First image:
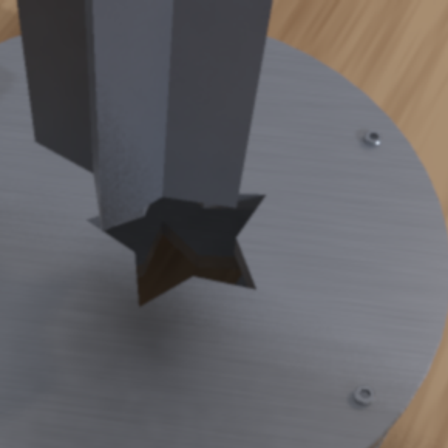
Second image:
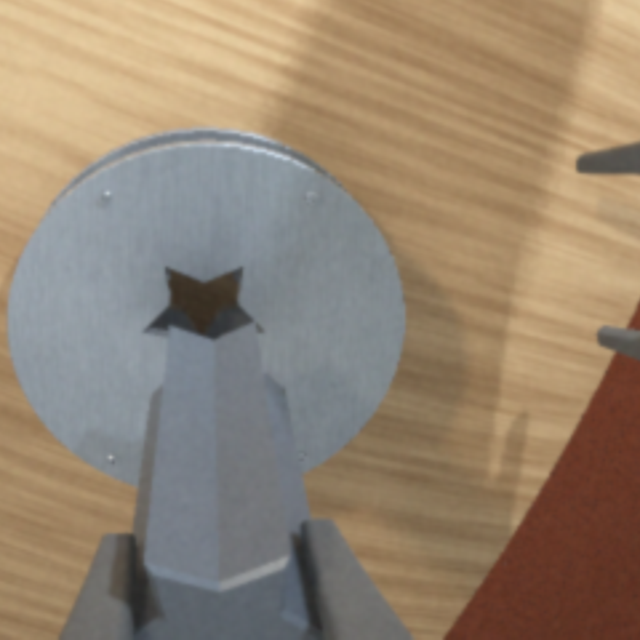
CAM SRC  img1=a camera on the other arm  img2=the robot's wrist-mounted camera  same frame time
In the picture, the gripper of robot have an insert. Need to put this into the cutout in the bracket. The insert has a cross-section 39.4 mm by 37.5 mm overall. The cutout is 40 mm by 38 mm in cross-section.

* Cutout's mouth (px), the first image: (182, 231)
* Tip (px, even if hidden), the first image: (146, 154)
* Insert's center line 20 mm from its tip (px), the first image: (149, 69)
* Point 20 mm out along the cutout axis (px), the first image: (186, 170)
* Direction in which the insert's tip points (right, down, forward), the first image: [-0.01, 0.48, 0.88]
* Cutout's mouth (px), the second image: (204, 315)
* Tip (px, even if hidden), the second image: (216, 372)
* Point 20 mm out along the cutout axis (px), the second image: (206, 341)
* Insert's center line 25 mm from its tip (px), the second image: (217, 414)
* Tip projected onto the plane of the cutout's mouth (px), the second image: (212, 335)
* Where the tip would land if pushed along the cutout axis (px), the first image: (146, 237)
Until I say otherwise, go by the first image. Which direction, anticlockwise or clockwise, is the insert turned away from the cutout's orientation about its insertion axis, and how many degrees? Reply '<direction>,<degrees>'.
anticlockwise,4
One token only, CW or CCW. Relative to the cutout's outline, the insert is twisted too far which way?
CCW
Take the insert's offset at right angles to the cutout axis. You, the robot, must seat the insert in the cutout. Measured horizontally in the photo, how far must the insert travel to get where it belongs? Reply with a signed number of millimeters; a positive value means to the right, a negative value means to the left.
+7.7 mm
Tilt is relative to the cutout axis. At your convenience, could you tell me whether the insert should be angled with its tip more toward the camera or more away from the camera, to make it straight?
Away
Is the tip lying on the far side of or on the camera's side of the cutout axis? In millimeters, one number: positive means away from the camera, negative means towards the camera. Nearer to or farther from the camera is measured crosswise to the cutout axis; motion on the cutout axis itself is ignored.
-1.9
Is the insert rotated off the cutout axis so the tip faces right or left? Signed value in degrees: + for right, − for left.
-1
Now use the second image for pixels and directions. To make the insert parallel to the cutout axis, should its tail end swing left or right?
Right
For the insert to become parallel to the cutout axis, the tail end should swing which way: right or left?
Right
